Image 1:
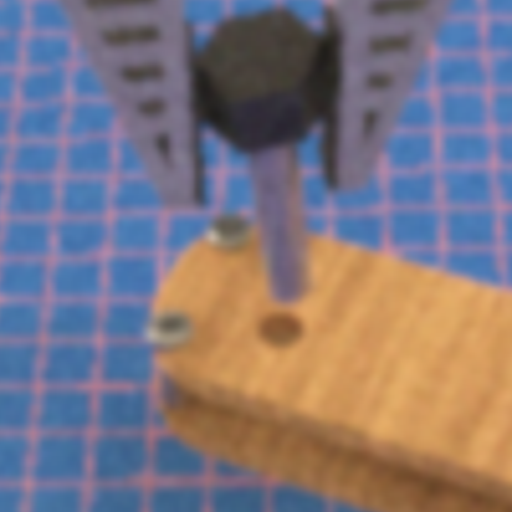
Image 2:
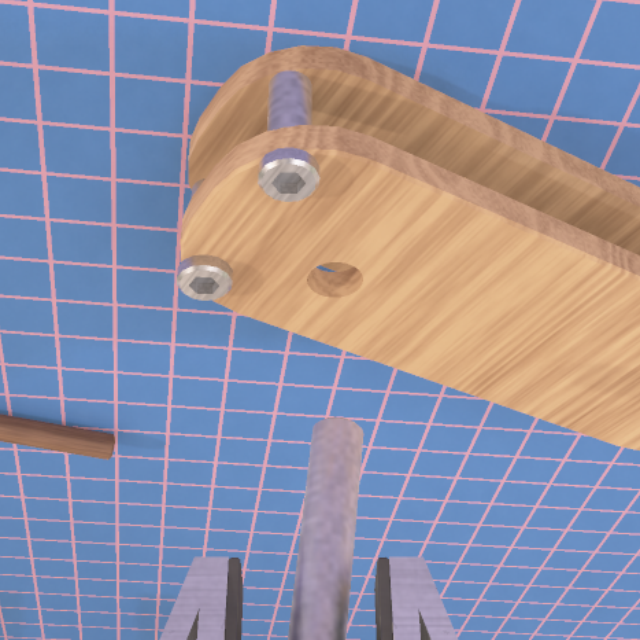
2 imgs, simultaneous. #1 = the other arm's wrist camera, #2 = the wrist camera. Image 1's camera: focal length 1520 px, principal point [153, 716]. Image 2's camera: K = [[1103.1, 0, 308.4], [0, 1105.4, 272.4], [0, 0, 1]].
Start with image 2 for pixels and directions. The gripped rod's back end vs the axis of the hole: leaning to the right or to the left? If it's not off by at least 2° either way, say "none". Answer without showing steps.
left
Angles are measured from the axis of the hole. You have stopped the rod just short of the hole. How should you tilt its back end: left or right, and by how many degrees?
Right, 6.0°
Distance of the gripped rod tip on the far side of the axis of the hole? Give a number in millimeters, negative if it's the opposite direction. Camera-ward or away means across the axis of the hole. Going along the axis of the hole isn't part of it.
+8
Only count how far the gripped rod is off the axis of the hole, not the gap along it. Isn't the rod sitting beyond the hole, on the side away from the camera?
Yes
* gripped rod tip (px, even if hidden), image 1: [291, 289]
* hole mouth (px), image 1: [281, 330]
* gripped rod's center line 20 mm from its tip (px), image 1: [275, 171]
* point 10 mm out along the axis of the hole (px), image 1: [282, 279]
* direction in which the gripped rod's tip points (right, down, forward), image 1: [0.18, 0.45, 0.88]
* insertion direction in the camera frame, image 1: [0.07, 0.46, 0.88]
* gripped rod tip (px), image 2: [338, 429]
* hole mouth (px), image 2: [335, 280]
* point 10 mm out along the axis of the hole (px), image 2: [336, 347]
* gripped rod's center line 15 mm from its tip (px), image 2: [326, 548]
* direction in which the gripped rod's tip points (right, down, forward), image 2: [0.10, -0.77, 0.63]
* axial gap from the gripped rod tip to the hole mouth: 16 mm
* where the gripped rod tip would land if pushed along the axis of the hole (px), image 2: [336, 318]
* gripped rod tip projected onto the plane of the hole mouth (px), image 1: [290, 371]
